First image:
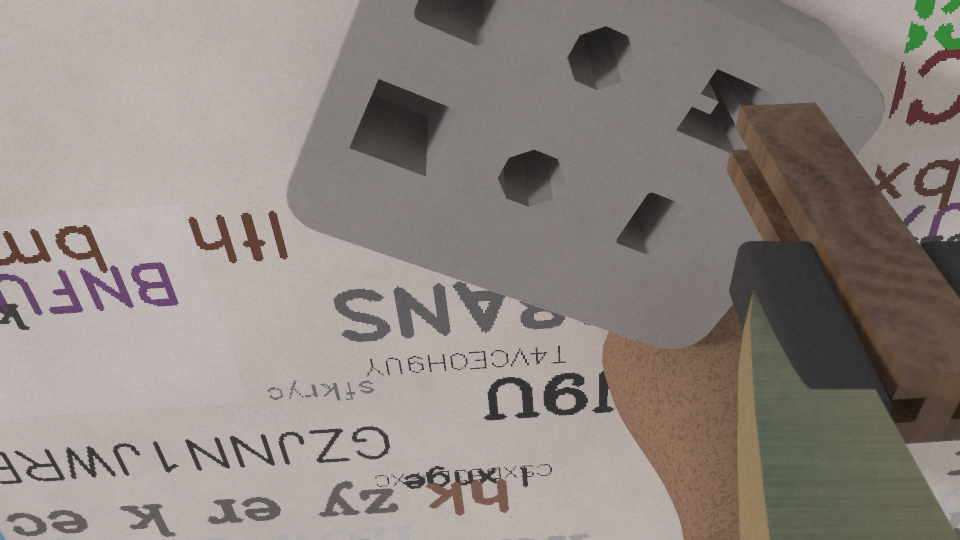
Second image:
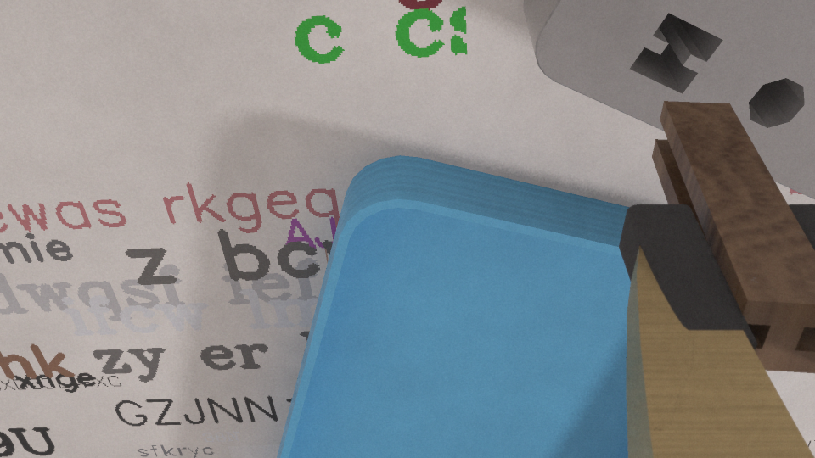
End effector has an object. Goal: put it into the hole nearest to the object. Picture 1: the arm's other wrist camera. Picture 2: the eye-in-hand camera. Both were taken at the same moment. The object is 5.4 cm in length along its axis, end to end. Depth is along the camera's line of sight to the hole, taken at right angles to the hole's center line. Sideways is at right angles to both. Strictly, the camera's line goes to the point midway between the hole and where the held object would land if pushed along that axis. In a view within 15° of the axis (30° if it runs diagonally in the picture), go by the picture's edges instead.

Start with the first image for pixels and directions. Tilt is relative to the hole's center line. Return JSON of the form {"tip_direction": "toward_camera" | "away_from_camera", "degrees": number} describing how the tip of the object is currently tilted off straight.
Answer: {"tip_direction": "toward_camera", "degrees": 3}

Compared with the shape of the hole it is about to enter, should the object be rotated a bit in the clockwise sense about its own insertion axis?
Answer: Yes

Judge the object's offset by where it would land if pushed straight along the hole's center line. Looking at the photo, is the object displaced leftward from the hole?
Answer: No

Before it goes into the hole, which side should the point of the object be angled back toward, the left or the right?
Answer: It should be angled back toward the right.

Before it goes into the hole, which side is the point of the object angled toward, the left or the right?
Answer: It's angled toward the left.

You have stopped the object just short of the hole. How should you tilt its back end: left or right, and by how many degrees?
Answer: Left, 2°

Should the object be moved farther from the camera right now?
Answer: Yes

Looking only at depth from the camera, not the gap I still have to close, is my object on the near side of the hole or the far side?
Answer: It's on the near side.
